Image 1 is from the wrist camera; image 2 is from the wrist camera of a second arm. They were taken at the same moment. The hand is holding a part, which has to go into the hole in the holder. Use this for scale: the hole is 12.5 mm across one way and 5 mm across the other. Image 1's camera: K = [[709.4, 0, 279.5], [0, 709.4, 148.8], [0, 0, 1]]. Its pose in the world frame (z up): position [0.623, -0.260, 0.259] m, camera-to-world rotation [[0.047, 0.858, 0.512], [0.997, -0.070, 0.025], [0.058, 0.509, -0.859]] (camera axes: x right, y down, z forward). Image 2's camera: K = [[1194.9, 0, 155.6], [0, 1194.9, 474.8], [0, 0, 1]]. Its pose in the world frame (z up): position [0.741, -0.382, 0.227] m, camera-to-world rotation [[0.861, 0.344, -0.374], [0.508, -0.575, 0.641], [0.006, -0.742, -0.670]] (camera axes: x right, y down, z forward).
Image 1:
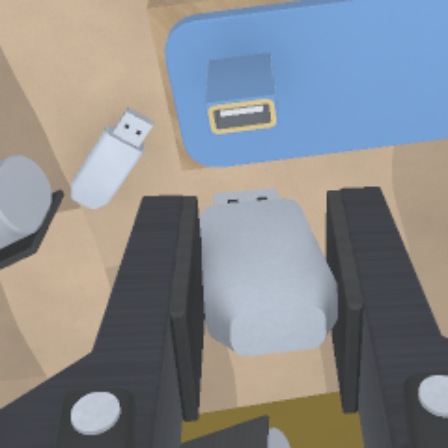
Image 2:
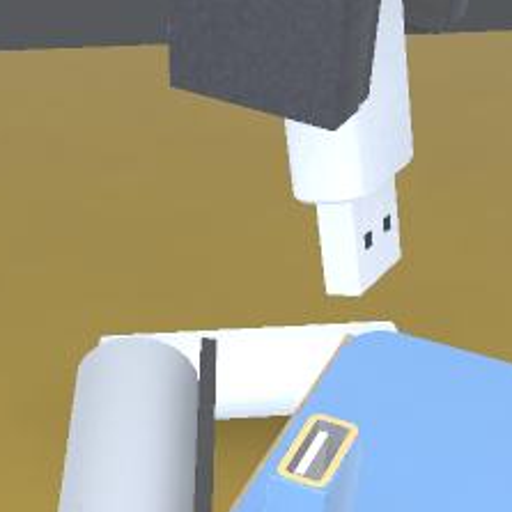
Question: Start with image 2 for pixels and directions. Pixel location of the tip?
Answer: (364, 276)
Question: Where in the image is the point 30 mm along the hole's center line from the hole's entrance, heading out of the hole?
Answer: (342, 261)
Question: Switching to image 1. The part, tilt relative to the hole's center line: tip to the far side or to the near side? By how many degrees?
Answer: Far side, 15°
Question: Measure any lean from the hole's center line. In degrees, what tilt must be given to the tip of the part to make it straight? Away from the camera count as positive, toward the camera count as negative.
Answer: -15°
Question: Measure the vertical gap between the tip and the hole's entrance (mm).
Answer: 29 mm
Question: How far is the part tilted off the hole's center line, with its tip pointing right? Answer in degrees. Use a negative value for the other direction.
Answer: -4
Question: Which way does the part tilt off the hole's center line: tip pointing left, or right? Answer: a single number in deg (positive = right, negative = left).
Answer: -4
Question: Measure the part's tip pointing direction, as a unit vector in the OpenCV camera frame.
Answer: [-0.13, -0.26, 0.96]
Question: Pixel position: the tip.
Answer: (245, 201)
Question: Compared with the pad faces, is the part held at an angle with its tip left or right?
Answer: Left
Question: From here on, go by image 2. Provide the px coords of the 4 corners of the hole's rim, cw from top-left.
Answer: (317, 418), (351, 428), (319, 482), (284, 471)
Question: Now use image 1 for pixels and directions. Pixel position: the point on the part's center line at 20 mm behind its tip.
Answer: (255, 241)
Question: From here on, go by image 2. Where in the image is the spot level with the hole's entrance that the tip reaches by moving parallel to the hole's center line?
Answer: (338, 456)
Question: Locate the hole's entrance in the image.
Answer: (318, 449)
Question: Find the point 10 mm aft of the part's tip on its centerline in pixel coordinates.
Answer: (356, 195)
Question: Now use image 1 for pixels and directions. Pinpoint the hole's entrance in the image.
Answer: (242, 116)
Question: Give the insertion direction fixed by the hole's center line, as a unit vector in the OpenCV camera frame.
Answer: [-0.06, -0.51, 0.86]
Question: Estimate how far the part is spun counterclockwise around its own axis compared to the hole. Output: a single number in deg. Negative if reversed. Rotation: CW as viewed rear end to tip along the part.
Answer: -5
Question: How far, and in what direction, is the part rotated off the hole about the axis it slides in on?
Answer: 5 degrees clockwise
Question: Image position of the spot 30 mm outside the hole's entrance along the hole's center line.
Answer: (244, 192)
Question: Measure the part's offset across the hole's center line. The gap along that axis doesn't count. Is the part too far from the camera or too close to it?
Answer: Too far from the camera, by 3 mm.
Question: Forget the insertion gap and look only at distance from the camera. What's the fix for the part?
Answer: Move it toward the camera.
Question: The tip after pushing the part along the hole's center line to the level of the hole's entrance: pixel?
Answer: (243, 128)
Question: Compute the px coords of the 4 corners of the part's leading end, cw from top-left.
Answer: (213, 192), (276, 187), (277, 209), (214, 215)
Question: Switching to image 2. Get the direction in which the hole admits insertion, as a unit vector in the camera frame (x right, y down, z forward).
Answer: [-0.01, 0.74, 0.67]
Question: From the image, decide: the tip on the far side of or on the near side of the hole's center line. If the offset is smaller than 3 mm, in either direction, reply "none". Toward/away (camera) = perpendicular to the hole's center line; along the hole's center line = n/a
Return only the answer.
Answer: none
